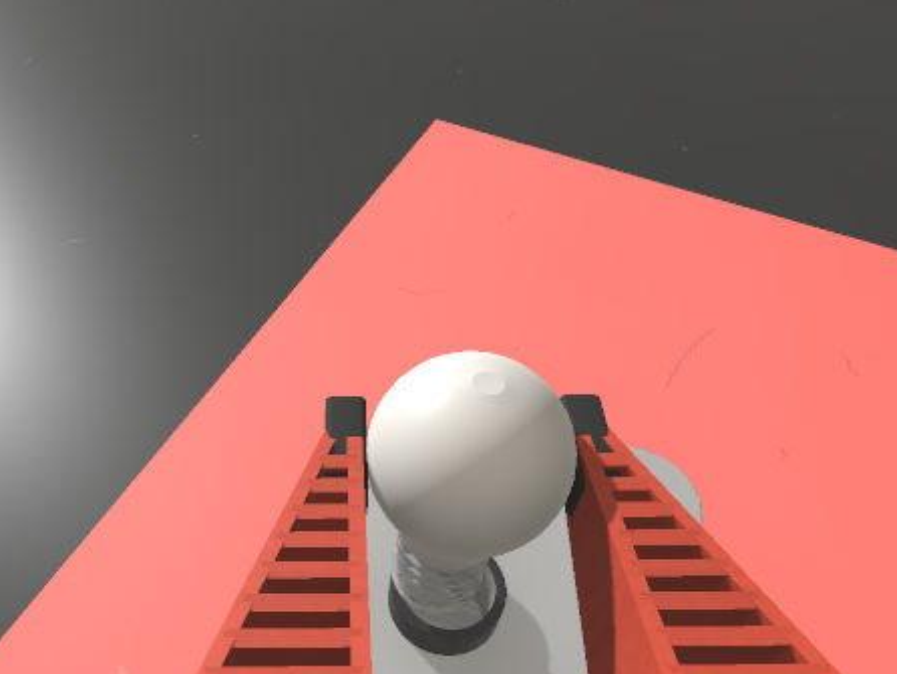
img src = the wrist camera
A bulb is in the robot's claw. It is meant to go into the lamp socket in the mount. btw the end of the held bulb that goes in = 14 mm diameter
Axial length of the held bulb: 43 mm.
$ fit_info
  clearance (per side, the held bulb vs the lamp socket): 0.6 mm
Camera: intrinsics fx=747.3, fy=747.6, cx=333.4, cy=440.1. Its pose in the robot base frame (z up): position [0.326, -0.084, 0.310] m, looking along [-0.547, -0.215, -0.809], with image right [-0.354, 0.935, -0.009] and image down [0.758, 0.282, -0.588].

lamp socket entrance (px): (448, 584)
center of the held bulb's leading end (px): (434, 576)
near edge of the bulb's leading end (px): (425, 613)
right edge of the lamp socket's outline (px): (494, 597)
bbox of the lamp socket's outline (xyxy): [401, 543, 495, 629]
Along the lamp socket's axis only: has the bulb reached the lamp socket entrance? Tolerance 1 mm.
no
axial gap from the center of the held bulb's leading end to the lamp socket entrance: 4.7 mm
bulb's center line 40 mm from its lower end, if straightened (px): (469, 420)
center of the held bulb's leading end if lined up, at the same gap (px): (451, 572)
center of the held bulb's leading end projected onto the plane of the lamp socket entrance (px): (431, 589)
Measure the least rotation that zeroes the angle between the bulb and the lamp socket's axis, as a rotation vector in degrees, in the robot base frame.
[1, 5, 0]
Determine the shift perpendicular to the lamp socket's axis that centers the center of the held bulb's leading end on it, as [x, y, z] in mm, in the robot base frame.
[-1.7, 2.4, 0.0]
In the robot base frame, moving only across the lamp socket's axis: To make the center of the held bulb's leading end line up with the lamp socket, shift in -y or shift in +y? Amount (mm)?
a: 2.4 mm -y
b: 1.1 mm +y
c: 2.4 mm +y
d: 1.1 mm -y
c
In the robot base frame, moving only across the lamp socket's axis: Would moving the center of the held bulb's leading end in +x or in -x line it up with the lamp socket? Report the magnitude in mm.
-x, 1.7 mm
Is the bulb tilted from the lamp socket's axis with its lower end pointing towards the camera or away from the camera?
towards
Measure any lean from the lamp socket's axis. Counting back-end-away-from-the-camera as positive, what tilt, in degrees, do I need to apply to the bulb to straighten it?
-5 degrees
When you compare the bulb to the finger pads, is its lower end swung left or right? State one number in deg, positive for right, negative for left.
-3
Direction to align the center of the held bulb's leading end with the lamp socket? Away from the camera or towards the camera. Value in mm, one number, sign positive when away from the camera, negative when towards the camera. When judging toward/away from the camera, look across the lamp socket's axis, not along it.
+1.5
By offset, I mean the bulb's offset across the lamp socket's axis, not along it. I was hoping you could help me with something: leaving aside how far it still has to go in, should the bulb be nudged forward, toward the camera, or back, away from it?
back
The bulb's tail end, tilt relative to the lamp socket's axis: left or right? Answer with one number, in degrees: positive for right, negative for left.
+1
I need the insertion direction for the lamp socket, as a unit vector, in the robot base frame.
[0.00, 0.00, -1.00]
